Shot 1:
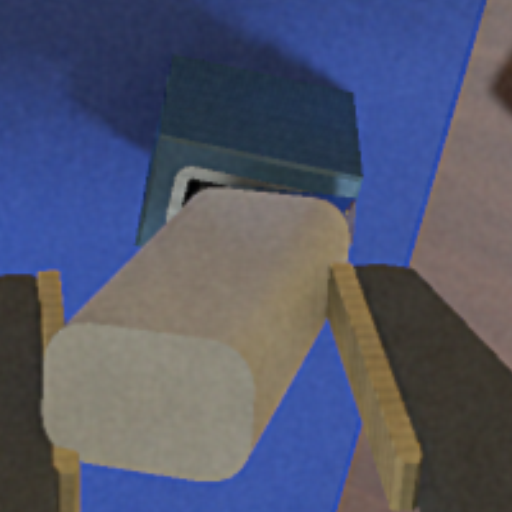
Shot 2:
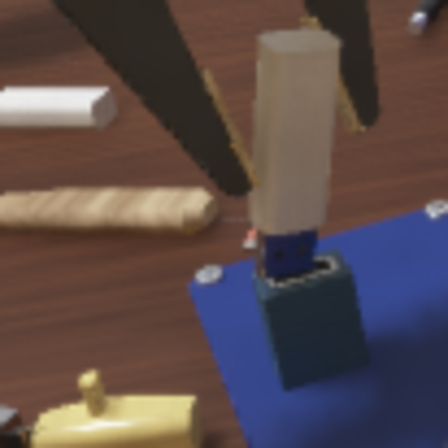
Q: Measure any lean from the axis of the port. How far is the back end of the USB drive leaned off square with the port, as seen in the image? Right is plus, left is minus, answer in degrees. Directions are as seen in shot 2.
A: 13°
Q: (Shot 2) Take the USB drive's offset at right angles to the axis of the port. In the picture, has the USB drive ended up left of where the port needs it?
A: Yes
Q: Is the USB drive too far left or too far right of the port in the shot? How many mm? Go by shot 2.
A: Left, 3.4 mm
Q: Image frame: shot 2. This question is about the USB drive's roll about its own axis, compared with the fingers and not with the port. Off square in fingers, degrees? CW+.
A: +3°
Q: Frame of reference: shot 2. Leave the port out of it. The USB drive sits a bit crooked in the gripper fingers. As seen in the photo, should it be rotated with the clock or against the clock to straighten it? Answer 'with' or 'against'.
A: against
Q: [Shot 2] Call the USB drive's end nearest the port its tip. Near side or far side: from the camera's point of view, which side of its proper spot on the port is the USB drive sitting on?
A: Near side
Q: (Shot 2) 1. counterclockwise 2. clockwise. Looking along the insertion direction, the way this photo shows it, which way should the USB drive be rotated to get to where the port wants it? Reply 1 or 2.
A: 2
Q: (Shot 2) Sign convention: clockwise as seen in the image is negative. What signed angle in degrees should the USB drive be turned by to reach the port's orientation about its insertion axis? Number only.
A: -10
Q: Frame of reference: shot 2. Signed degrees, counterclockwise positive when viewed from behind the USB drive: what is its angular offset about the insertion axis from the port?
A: +10
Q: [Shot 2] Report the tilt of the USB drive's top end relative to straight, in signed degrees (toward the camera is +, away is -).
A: +4°
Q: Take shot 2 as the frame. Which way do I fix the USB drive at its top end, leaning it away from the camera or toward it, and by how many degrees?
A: Away from the camera, 4°
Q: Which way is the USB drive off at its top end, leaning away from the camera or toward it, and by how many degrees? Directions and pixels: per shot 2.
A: Toward the camera, 4°
